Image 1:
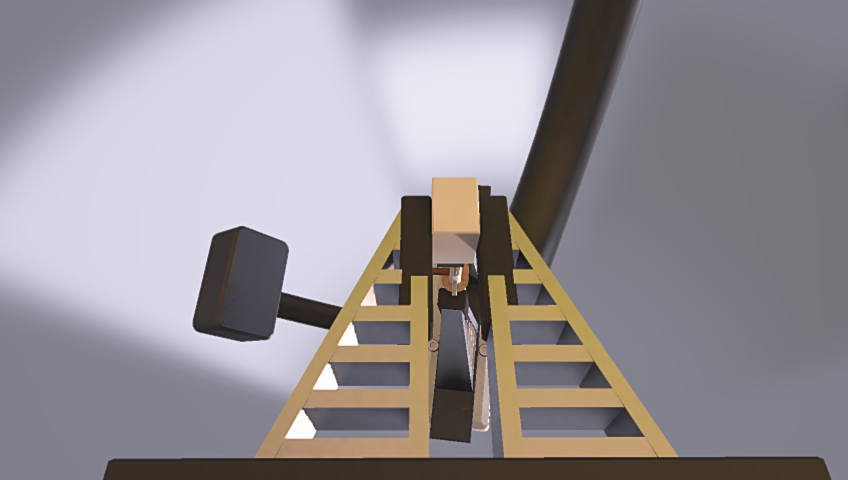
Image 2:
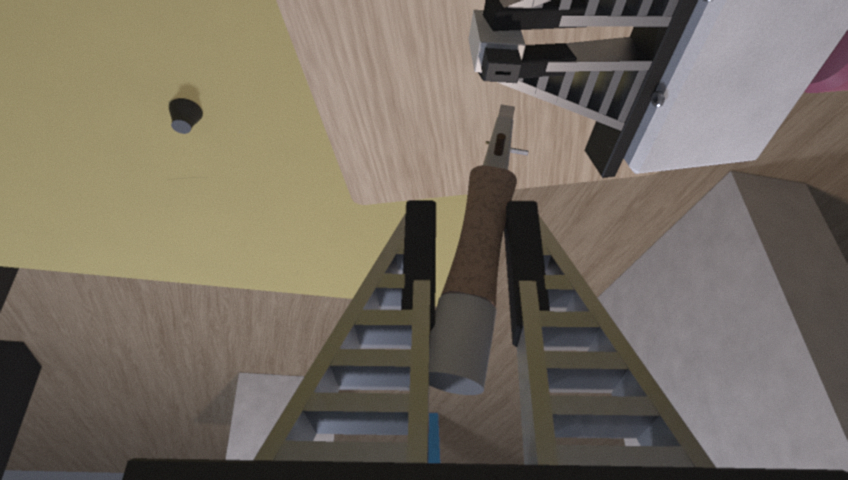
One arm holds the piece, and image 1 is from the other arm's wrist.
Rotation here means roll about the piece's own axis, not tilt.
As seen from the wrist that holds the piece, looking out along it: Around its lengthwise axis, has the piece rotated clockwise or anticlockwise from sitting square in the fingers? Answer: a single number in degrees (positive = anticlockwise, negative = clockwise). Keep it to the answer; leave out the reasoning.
-3
